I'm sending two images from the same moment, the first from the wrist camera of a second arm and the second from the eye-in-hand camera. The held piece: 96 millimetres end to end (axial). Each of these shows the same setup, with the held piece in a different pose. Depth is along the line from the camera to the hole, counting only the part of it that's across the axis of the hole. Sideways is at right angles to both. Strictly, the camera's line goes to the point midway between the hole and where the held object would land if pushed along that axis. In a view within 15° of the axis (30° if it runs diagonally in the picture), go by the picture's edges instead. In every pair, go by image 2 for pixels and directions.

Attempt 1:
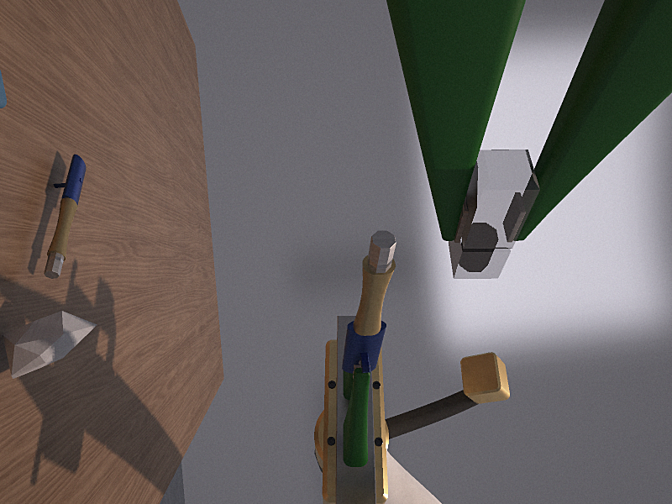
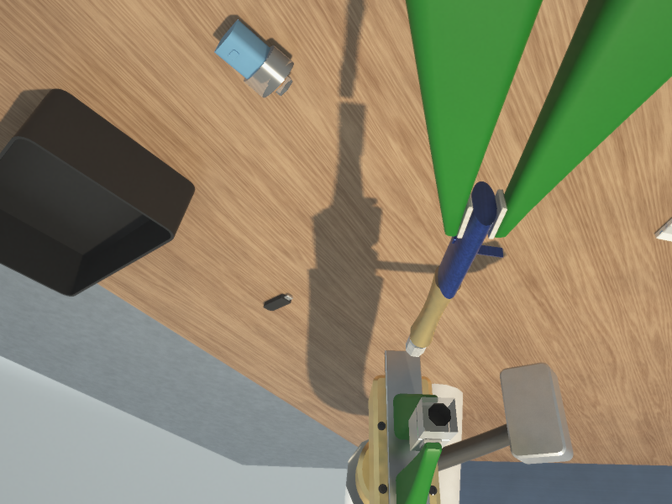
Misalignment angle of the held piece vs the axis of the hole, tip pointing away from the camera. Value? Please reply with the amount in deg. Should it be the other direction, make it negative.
-5
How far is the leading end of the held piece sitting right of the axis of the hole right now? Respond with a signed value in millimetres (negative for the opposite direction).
-21.6
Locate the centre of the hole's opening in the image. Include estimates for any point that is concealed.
(439, 414)
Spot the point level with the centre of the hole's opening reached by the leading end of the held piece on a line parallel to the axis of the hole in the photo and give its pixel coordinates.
(414, 349)

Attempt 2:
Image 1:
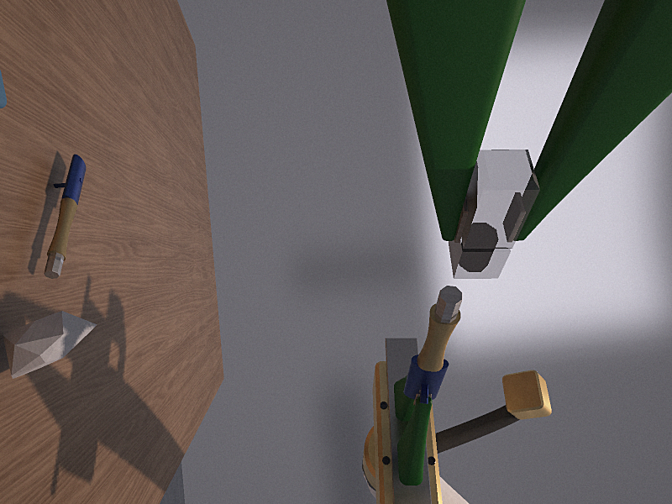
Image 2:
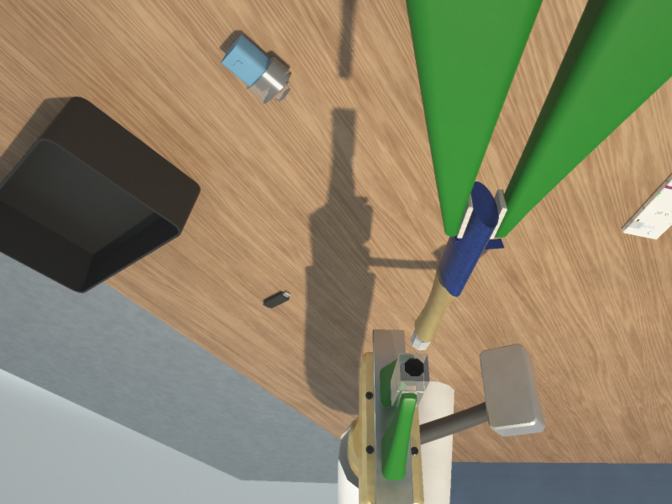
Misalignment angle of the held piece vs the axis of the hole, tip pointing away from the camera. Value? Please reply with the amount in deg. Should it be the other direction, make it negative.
-1
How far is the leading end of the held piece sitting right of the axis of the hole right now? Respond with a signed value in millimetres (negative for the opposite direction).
-1.6
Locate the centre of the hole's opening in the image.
(414, 367)
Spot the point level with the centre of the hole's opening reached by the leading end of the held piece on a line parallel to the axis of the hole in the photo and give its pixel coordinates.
(412, 361)

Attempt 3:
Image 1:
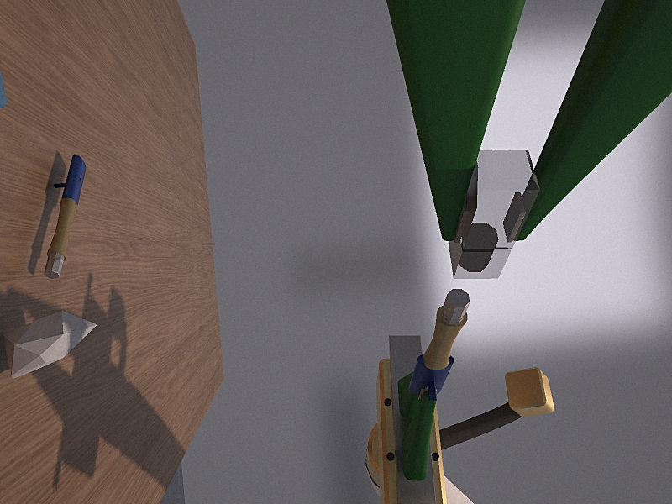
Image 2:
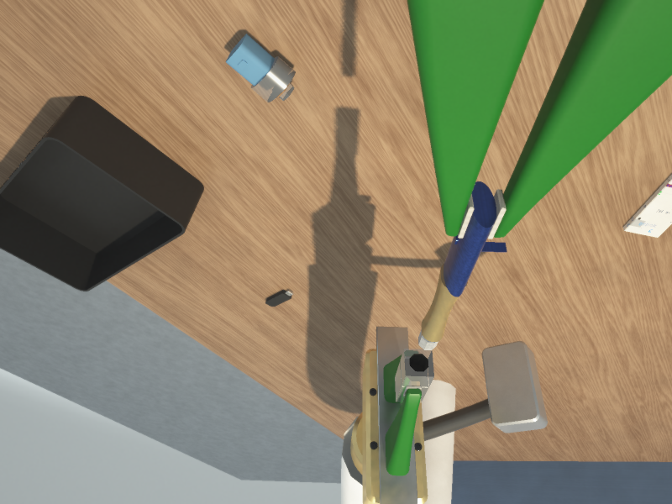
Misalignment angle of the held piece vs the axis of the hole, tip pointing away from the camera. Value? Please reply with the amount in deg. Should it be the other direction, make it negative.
0
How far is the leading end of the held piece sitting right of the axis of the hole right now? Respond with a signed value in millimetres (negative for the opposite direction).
0.0
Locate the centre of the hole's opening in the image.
(418, 362)
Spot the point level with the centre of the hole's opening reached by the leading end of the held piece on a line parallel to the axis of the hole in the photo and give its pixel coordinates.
(418, 362)

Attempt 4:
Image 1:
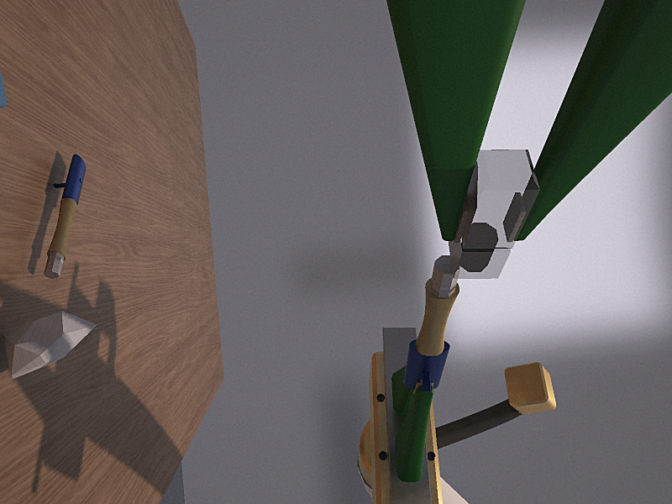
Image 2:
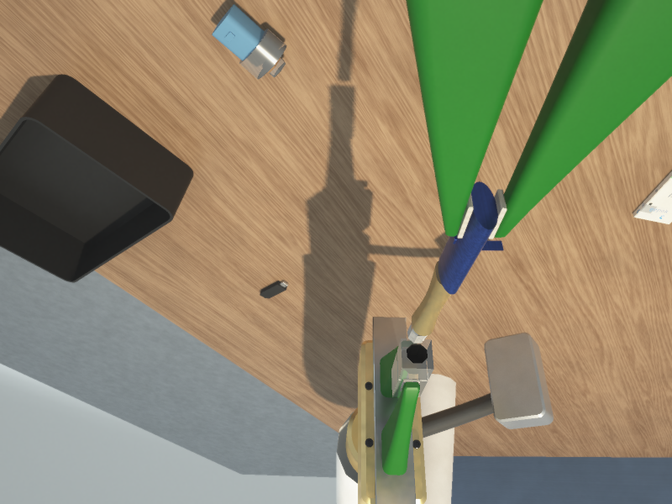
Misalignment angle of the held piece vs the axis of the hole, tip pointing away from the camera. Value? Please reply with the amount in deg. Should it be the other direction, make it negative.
0
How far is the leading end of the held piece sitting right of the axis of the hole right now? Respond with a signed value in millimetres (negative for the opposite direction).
-3.1
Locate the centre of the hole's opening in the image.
(417, 353)
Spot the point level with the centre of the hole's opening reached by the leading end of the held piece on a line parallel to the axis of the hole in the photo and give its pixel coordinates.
(415, 337)

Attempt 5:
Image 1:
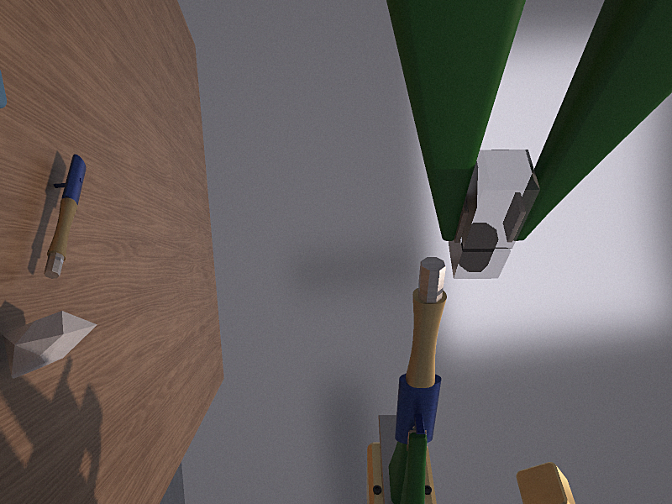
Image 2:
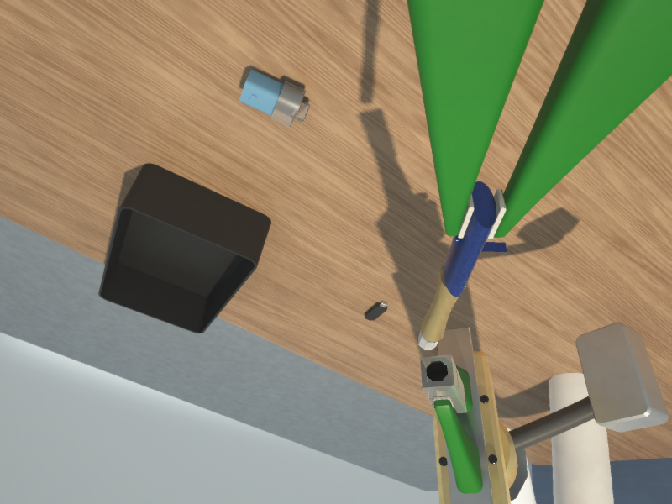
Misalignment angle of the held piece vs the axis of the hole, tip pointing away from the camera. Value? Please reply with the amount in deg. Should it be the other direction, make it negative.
+7
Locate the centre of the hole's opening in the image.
(436, 371)
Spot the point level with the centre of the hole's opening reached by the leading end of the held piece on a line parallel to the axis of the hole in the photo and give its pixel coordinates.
(429, 347)

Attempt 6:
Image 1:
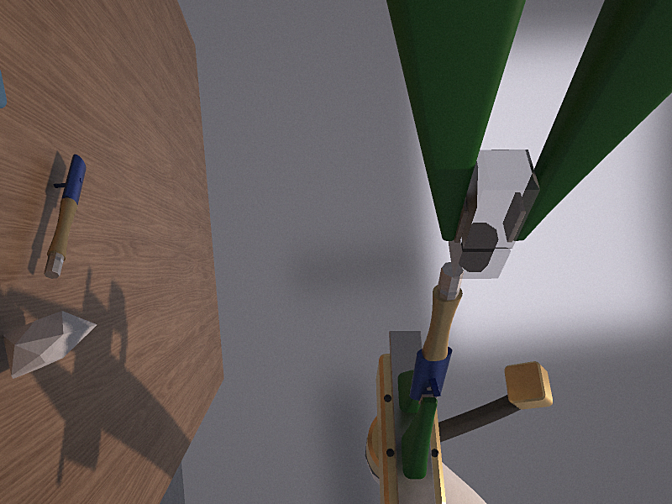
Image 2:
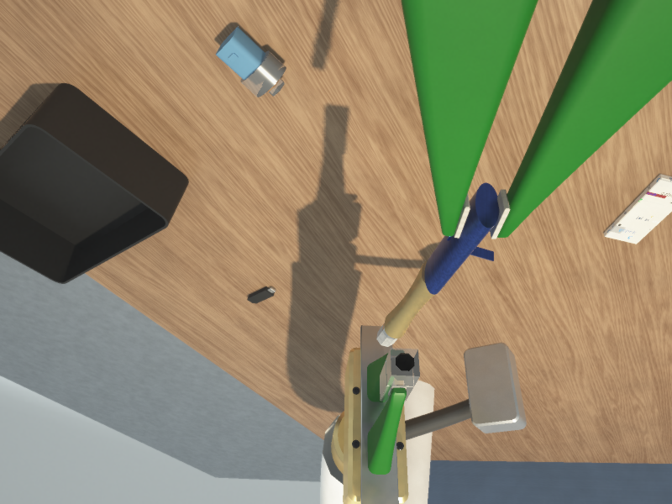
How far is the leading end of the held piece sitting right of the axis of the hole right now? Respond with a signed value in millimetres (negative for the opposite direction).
-12.3
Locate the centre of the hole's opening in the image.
(405, 361)
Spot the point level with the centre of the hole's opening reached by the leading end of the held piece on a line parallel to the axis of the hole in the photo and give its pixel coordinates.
(377, 360)
